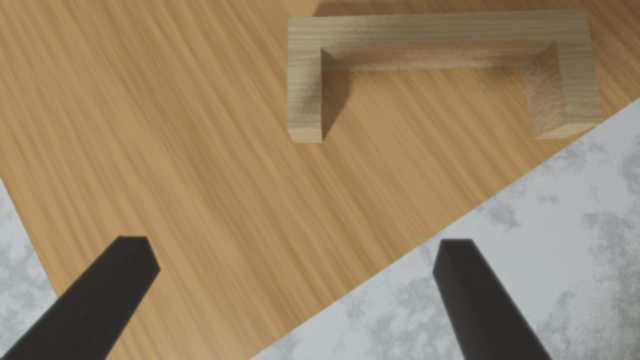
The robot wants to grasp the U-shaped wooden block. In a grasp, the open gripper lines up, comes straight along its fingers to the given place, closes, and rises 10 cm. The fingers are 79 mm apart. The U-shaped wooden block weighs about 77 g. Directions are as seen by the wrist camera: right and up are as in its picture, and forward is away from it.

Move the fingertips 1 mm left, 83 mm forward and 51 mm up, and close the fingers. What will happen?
It's held firmly, and lifts cleanly.
